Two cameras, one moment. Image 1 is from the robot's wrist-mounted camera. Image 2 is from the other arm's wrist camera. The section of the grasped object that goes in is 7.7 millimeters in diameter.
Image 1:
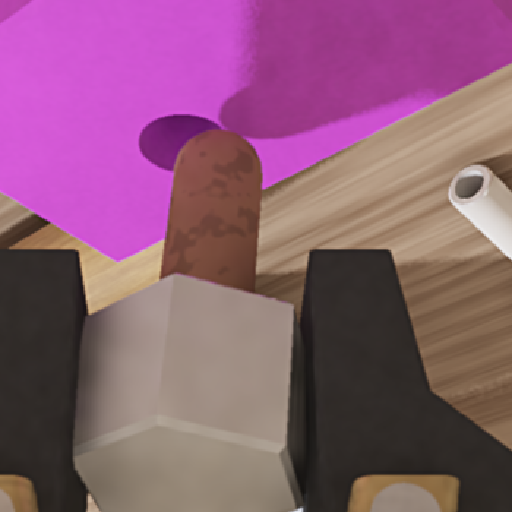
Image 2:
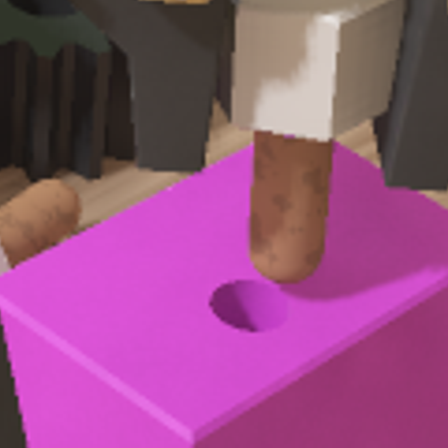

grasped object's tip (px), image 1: (221, 142)
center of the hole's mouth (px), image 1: (184, 144)
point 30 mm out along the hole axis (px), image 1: (167, 446)
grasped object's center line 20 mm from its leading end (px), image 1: (202, 331)
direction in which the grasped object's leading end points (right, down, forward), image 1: [0.09, -0.84, 0.53]
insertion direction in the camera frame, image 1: [0.04, -0.87, 0.49]
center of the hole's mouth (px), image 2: (251, 305)
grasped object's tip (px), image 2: (283, 277)
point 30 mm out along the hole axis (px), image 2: (286, 47)
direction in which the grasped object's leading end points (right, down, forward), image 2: [-0.07, 0.76, 0.65]
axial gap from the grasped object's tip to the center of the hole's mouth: 1.7 mm
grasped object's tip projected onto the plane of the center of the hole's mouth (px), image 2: (281, 290)
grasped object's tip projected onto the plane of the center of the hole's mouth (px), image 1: (222, 126)
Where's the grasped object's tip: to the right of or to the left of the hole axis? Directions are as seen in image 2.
right
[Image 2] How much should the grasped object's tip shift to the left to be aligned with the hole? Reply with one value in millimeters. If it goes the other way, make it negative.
+2.9
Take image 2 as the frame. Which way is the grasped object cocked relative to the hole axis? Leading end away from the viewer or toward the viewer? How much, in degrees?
3° toward
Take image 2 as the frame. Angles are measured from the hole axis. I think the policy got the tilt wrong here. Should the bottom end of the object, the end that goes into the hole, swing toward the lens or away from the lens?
away
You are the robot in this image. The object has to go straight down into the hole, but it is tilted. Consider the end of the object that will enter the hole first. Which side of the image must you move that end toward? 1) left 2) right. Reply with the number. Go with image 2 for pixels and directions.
1
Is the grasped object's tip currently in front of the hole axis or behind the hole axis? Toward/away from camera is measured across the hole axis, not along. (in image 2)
behind
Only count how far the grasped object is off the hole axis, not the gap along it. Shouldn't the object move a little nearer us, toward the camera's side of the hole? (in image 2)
Yes
